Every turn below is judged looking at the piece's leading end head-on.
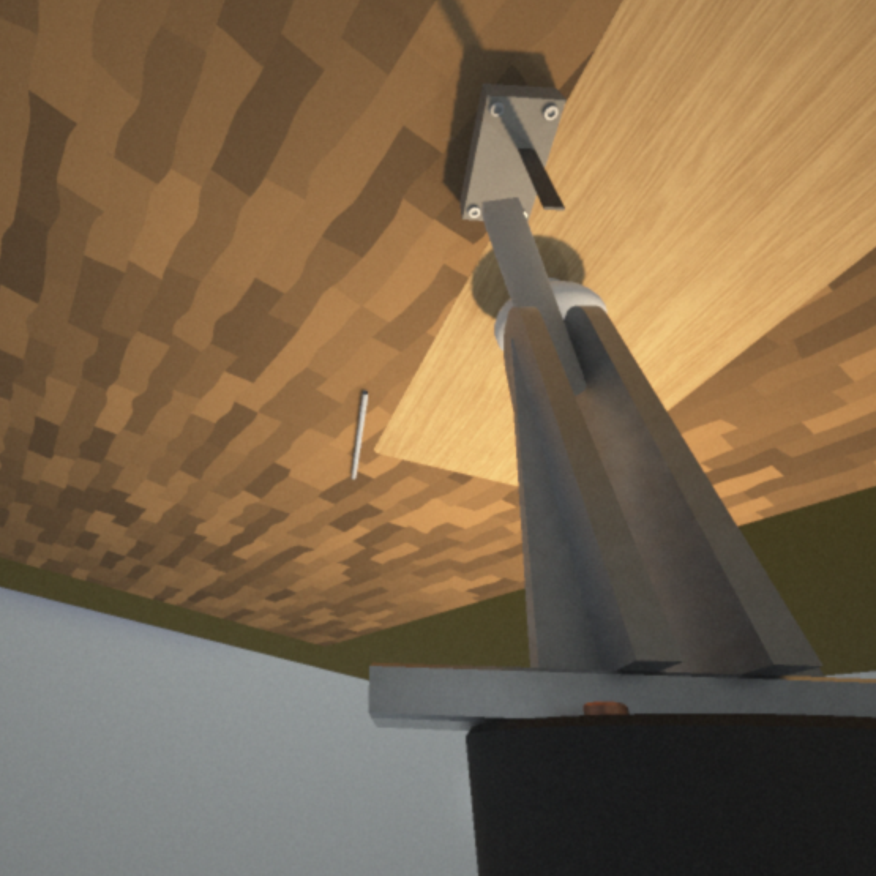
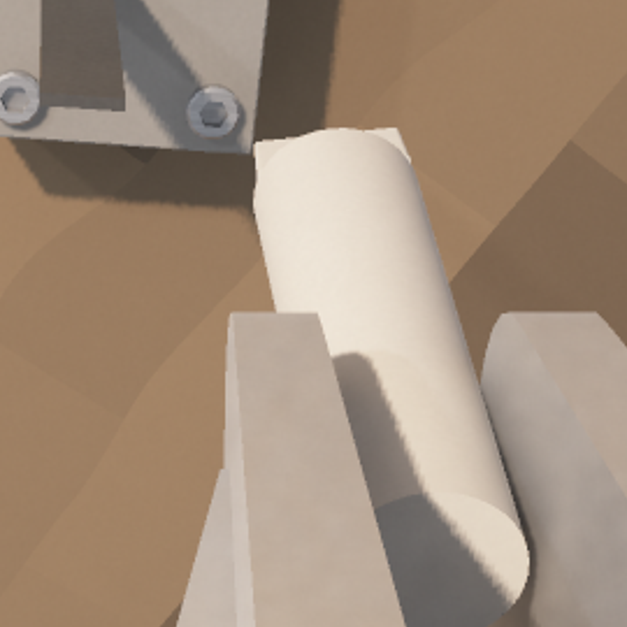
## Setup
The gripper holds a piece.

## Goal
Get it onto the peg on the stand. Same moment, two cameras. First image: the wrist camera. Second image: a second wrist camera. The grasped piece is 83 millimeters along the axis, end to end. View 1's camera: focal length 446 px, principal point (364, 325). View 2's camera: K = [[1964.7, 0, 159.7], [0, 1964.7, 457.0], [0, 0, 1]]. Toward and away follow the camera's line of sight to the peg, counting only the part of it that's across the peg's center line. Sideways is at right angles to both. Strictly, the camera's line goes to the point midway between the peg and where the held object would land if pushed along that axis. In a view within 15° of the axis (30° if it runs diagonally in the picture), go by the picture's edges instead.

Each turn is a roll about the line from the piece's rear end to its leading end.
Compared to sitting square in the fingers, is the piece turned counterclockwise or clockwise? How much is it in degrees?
clockwise, 6°
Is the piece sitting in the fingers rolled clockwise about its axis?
yes
